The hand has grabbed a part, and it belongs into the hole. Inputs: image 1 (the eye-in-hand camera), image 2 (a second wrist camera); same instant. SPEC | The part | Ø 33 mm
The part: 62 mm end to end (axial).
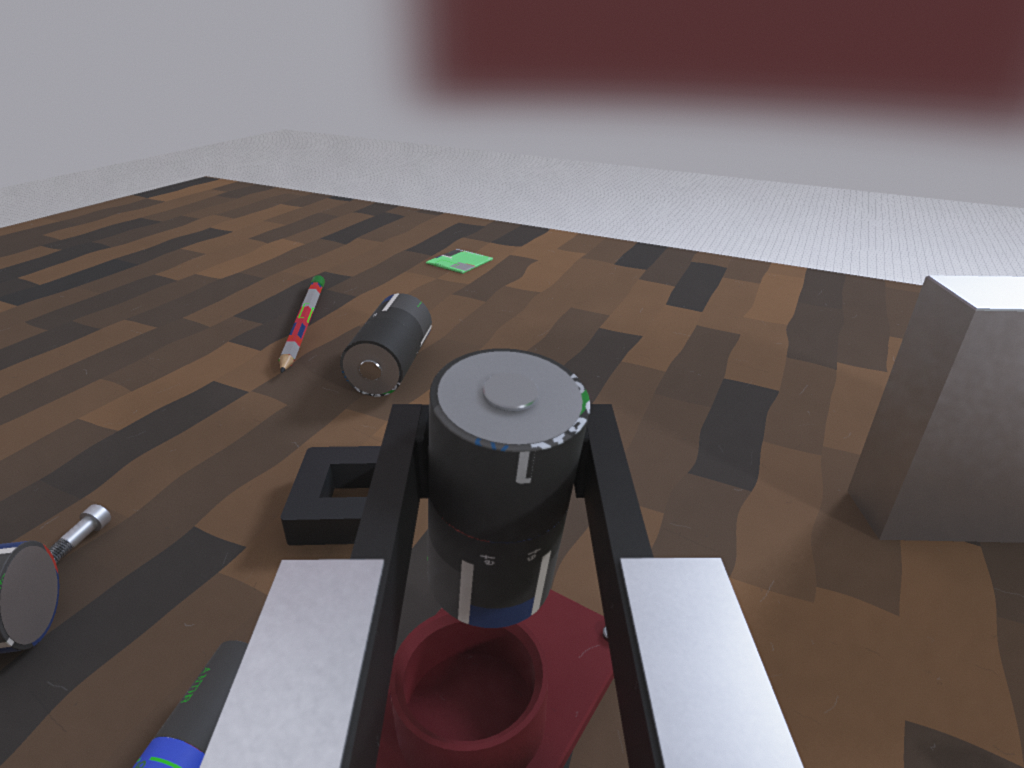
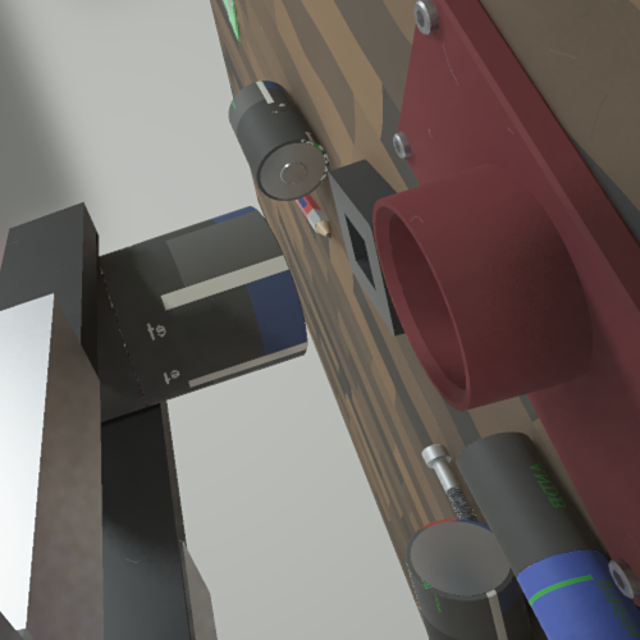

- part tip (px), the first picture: (490, 571)
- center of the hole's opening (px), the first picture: (469, 671)
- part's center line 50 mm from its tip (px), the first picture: (506, 433)
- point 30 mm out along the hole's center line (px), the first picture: (466, 593)
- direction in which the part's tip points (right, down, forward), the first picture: [-0.09, 0.78, 0.62]
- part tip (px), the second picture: (275, 279)
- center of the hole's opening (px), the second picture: (416, 302)
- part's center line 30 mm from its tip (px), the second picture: (139, 324)
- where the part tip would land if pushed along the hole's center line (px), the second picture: (385, 244)
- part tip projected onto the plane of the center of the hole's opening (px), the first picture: (490, 628)
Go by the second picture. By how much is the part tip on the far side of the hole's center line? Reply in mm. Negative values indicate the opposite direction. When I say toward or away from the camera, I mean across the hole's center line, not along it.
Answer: 7
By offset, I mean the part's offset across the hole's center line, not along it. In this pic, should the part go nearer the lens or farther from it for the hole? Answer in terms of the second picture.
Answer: Nearer
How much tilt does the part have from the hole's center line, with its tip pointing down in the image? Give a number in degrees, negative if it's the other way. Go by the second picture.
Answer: -1
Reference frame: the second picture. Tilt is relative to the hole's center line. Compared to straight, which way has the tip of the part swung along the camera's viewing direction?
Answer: Away from the camera
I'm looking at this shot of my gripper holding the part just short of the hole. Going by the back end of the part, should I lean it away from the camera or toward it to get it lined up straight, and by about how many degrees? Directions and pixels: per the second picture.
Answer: Away from the camera, 9°
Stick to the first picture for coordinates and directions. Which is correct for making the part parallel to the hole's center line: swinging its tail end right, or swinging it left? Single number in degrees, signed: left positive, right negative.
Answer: 4
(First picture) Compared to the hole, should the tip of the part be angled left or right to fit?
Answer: Right.
